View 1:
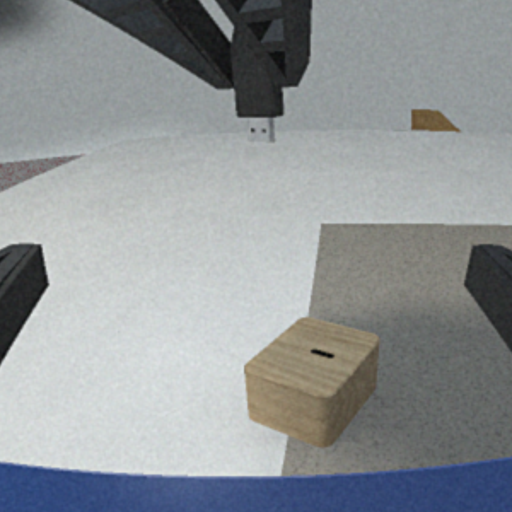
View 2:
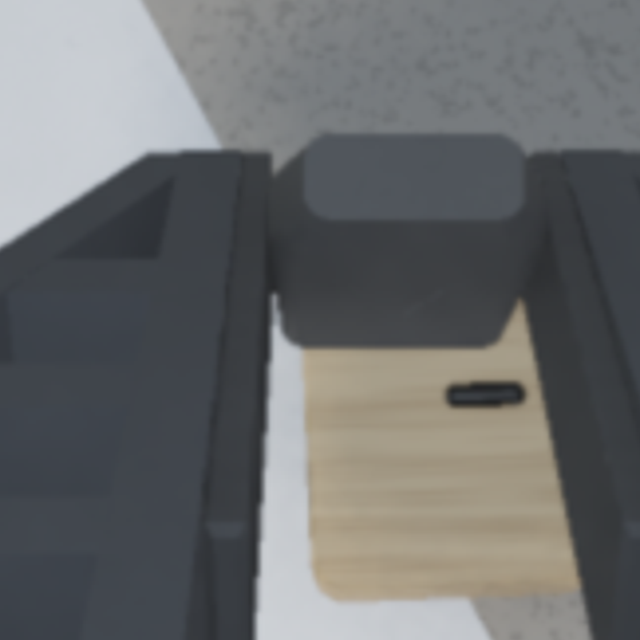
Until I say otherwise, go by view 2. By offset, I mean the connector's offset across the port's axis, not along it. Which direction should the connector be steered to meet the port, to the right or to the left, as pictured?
It should be steered to the right.

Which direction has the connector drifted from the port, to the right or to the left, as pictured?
It has drifted to the left.

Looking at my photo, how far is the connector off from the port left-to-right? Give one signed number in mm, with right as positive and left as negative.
-12.6 mm

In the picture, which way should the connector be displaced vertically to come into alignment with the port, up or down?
Up
